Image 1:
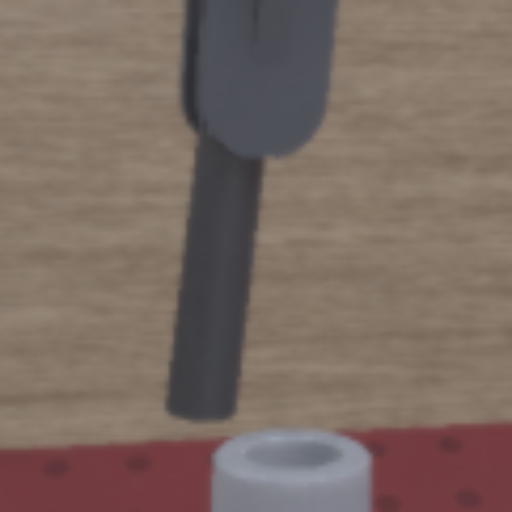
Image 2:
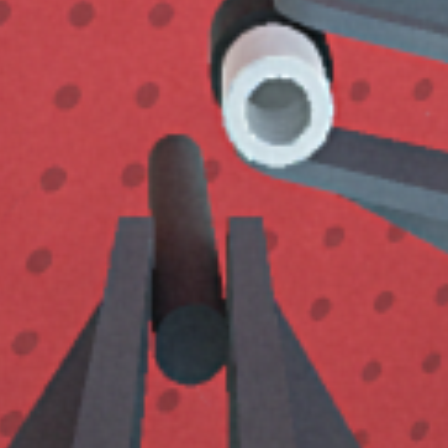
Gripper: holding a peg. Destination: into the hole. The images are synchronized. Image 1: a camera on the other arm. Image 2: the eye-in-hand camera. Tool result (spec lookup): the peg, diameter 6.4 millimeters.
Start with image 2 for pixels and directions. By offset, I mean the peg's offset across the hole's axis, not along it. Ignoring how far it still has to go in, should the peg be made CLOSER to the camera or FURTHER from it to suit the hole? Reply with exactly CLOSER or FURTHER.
CLOSER
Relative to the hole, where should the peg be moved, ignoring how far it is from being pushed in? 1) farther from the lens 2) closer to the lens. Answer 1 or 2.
2
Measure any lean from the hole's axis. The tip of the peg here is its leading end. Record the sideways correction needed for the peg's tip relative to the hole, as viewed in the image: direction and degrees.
Right, 4°
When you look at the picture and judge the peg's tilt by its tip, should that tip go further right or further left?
The tip should go further right.
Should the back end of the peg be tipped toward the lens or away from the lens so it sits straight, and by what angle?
Away from the lens, 4°
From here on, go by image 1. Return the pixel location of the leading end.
(200, 409)
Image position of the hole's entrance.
(292, 451)
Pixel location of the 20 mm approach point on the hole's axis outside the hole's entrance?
(299, 203)
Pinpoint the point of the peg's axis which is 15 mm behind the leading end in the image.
(220, 242)
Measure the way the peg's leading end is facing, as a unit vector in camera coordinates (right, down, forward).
[-0.11, 0.99, -0.05]
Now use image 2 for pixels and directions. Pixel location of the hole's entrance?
(278, 112)
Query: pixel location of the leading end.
(175, 162)
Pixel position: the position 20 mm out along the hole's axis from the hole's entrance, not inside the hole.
(292, 206)
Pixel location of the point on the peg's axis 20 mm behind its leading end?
(183, 252)
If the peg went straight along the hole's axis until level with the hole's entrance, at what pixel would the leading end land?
(175, 160)
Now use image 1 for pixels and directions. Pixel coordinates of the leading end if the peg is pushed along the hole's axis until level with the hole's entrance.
(200, 415)
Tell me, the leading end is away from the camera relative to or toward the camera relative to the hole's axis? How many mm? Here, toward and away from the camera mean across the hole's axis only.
10.3 mm away
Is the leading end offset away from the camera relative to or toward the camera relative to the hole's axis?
Away
